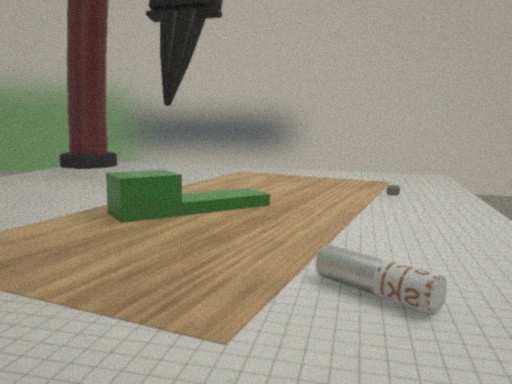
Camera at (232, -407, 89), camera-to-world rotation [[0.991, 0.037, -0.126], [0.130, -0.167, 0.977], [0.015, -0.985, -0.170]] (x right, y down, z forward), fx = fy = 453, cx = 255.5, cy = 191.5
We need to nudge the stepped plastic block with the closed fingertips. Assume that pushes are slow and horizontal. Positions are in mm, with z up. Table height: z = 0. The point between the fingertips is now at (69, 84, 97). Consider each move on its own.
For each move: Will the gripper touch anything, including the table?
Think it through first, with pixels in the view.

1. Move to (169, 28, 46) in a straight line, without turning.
Path of the gripper's tip: (166, 105) to (249, 158)
Height above the table: 97 mm to 46 mm
Nothing is in the way.
Answer: No.

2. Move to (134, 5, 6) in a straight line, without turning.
Path of the gripper's tip: (166, 105) to (208, 201)
Height above the table: 97 mm to 6 mm
After 128 mm, a finger hits the stepped plastic block at (205, 194).
Answer: Yes.

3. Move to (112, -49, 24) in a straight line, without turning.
Path of the gripper's tip: (166, 105) to (167, 191)
Height above the table: 97 mm to 24 mm
After 130 mm, a finger hits the stepped plastic block at (167, 173).
Answer: Yes.
